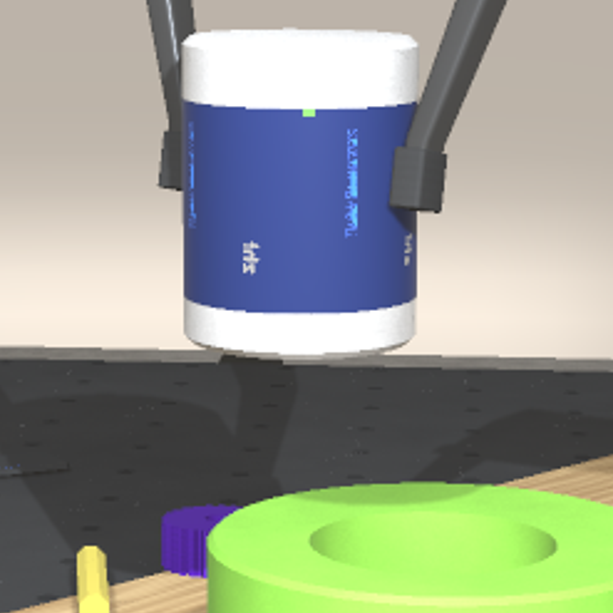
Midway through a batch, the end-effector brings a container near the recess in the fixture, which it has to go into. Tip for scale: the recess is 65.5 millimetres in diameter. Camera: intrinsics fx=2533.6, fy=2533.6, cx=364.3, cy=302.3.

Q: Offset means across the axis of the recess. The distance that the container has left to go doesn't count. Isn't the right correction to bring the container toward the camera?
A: Yes
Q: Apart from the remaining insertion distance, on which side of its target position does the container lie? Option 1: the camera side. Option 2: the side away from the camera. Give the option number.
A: 2
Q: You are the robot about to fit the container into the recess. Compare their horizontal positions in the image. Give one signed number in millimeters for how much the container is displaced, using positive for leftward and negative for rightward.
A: +36.2 mm
